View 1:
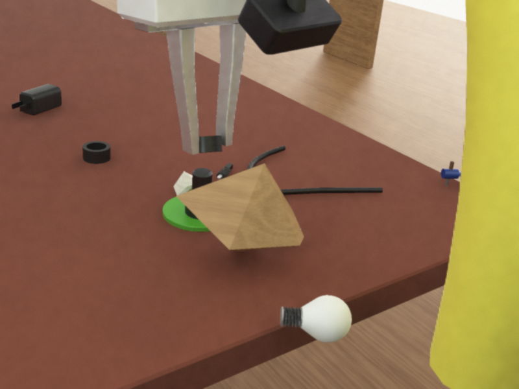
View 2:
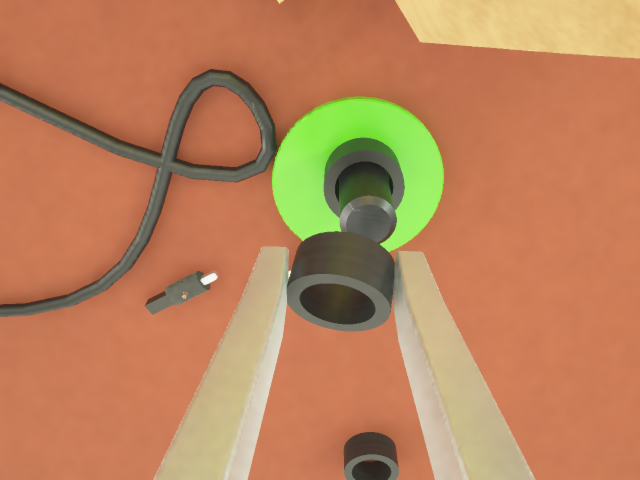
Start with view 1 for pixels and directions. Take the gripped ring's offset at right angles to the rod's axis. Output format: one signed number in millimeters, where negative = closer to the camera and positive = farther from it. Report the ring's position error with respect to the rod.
8.2
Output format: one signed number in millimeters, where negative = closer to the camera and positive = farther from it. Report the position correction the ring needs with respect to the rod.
-8.2
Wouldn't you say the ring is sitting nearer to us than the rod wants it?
No
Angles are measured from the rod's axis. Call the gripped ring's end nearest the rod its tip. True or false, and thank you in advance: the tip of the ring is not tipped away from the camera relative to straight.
True
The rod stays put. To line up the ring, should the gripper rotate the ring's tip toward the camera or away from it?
Rotate the tip 23° away from the camera.
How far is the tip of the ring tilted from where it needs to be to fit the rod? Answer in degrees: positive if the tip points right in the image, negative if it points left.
+7°
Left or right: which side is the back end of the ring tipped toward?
Left
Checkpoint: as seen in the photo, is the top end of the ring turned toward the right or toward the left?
left
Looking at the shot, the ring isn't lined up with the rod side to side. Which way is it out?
Right
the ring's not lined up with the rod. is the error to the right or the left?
to the right
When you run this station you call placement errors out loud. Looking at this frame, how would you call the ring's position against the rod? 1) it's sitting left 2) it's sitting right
2
